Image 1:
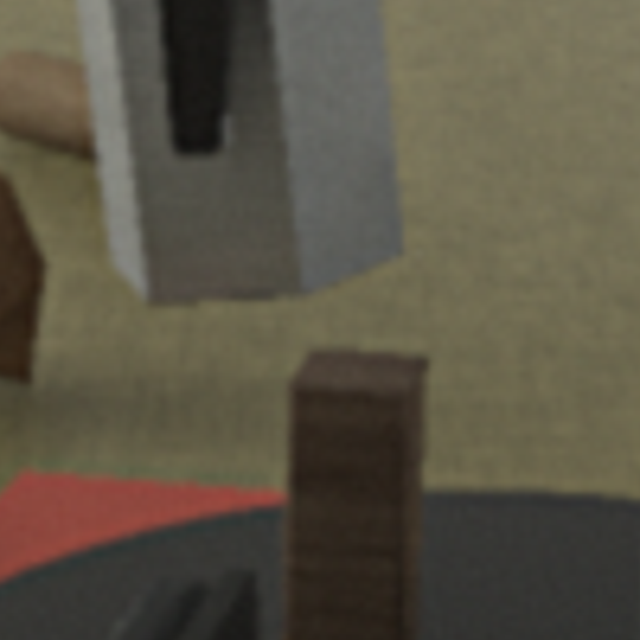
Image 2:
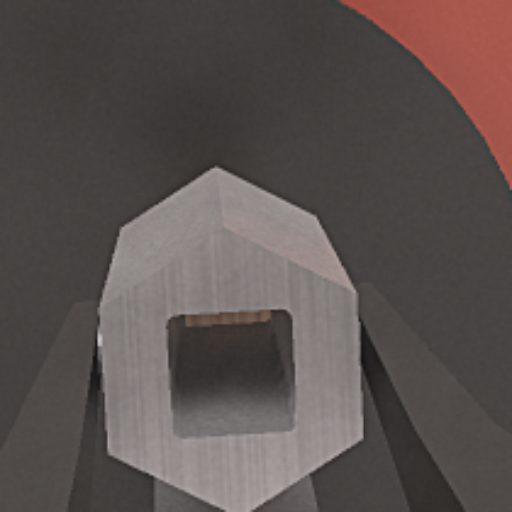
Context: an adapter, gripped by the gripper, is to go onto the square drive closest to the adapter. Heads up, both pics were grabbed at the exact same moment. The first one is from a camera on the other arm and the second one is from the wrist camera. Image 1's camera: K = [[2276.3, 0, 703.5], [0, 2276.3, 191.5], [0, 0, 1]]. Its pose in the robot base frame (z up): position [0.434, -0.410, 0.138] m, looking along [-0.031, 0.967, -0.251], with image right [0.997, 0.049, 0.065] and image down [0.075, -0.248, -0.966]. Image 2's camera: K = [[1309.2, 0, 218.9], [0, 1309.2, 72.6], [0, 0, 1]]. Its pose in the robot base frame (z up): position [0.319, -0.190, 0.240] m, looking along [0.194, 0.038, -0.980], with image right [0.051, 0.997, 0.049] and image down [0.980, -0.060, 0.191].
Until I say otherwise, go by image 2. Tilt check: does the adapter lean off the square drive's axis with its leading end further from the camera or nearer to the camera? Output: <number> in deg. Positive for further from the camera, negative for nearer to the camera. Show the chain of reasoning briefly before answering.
If it were straight, the adapter would be seen about 20° from end-on
It's seen about 13° from end-on
Its rear end leans 20 - 13 = 7° nearer to the camera, so its leading end points further from the camera
Final answer: 7
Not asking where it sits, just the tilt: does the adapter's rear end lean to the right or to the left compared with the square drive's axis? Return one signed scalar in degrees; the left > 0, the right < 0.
1
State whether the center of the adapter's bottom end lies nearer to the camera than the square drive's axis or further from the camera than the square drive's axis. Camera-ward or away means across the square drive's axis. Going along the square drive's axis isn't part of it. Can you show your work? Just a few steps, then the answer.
Image 2: leading end at [221, 277], square drive at [228, 319]
Image 1: leading end at [258, 261], square drive at [359, 370]
Let g be the gap along the axis, d the offset away from image 2's camera, and s the offset to the right in image 2
s ≈ -0.1 mm
In image 2 it looks -5.7 mm out along the axis: 0.37 g + 0.93 d = -5.7
In image 1 it looks 11.1 mm out along the axis: 0.94 g - 0.03 d + 0.33 s = 11.1
Solving: g = 11.5 mm, d = -10.7 mm
Final answer: nearer
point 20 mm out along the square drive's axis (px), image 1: [364, 187]
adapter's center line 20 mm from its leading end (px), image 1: [236, 74]
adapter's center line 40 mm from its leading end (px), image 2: [230, 362]
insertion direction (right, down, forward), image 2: [-0.05, -0.19, 0.98]
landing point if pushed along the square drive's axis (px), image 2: [217, 250]
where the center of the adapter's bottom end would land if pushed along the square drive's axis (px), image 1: [256, 365]
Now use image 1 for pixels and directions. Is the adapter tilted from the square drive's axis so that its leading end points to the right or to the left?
right
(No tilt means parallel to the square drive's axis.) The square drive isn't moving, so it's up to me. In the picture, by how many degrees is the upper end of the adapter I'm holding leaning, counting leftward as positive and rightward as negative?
7°
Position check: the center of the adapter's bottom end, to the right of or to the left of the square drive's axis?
left
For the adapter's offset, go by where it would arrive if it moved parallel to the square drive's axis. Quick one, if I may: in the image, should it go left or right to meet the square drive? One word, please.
right
